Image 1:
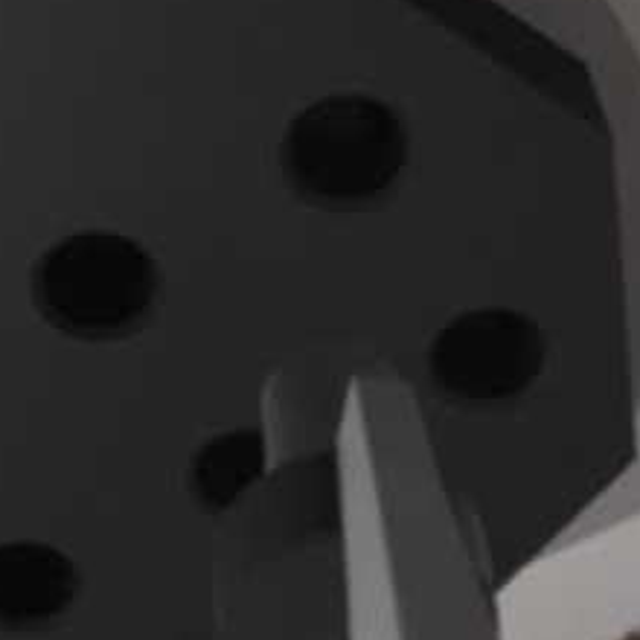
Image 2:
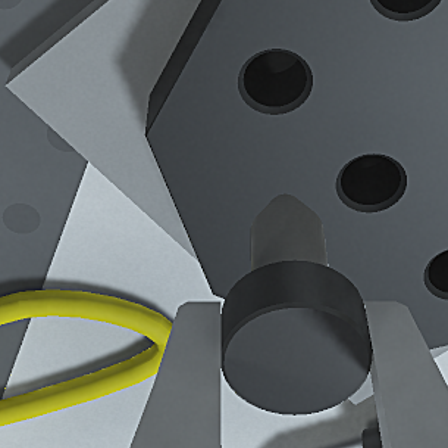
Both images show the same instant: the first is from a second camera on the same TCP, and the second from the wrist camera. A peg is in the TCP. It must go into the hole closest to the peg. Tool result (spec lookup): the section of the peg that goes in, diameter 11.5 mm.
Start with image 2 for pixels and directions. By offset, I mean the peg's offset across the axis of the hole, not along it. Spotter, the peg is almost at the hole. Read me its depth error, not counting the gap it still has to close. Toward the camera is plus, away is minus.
-4.1 mm
